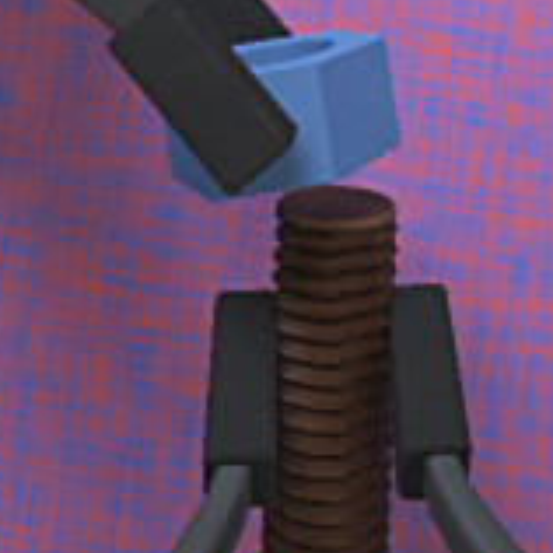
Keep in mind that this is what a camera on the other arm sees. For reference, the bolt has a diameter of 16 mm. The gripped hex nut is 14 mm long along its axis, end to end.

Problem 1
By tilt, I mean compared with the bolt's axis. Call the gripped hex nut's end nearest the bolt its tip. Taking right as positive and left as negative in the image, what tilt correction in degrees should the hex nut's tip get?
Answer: -11°
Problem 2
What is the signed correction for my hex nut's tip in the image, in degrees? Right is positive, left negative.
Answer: -11°
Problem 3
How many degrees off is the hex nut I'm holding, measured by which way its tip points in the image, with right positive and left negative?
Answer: 11°
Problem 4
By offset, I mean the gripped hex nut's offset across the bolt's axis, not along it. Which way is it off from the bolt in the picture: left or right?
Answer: Left
